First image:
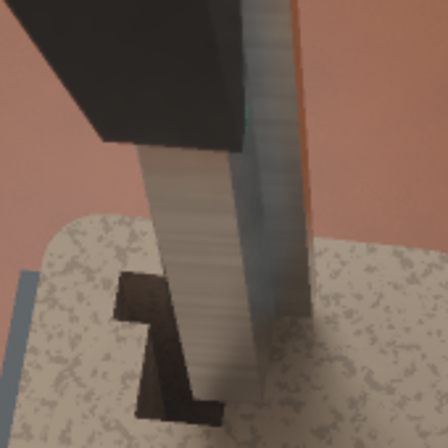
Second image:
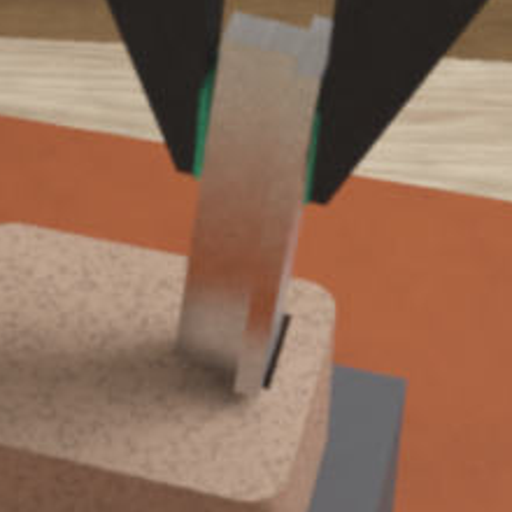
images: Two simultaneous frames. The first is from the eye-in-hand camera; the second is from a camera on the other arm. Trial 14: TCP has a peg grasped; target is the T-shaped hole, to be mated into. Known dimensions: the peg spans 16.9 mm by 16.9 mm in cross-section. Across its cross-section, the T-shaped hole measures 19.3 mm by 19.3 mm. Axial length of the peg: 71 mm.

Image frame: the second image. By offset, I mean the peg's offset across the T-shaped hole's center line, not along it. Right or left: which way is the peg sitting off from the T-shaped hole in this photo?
left
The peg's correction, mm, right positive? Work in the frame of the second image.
1.2 mm
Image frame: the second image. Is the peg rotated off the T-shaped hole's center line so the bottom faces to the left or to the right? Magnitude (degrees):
6.7° left
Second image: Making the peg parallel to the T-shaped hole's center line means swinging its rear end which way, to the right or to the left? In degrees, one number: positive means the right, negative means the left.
-6.7
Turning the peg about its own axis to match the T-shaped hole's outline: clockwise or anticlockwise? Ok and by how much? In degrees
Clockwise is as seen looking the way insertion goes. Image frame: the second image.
0.0°
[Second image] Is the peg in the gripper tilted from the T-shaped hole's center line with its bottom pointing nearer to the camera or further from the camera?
Nearer
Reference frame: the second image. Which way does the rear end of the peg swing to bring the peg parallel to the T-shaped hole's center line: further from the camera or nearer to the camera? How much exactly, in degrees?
2.7° nearer
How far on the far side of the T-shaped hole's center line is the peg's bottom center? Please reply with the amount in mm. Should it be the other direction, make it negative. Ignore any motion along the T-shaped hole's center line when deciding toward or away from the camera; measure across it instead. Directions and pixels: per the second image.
-5.9
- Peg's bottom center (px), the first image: (237, 341)
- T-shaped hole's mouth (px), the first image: (188, 349)
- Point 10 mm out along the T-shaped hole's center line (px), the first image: (182, 305)
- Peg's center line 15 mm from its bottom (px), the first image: (224, 256)
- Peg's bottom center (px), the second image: (223, 353)
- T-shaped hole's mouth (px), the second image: (230, 341)
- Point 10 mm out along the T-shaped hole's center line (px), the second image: (231, 303)
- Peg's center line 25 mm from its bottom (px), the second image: (241, 252)
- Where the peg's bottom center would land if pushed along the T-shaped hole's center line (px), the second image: (223, 364)
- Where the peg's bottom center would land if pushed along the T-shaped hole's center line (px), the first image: (238, 354)
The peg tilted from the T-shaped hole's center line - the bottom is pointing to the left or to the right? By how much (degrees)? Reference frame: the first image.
2.8° right
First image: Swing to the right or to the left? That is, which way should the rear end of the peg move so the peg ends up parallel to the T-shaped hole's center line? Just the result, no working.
Right
